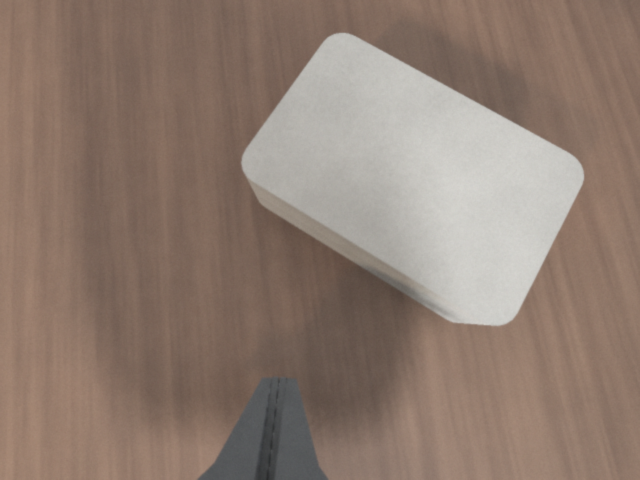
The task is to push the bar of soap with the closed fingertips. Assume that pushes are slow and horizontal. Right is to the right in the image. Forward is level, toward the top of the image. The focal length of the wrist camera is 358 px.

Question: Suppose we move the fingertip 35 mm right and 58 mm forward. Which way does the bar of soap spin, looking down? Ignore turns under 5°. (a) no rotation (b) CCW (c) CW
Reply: a
